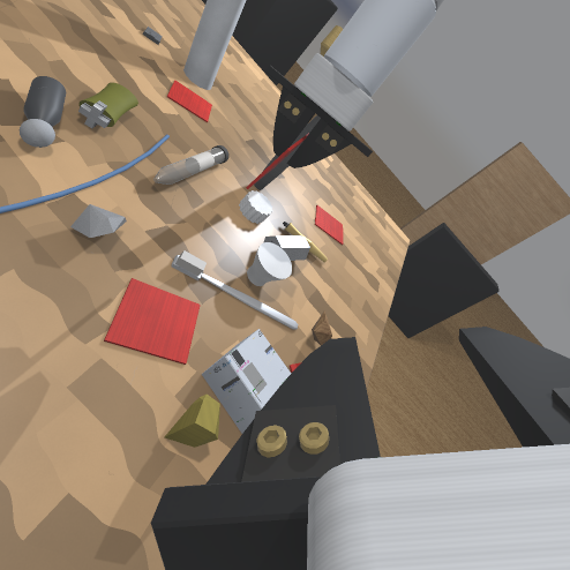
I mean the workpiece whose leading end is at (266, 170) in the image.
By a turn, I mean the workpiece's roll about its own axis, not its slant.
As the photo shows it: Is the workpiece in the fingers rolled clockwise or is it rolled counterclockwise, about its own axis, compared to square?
Clockwise
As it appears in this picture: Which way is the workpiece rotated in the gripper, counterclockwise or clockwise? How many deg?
Clockwise, 11°
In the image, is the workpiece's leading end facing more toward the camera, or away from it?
Toward
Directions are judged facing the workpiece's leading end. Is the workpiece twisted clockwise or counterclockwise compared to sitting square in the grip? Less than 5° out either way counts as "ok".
Clockwise
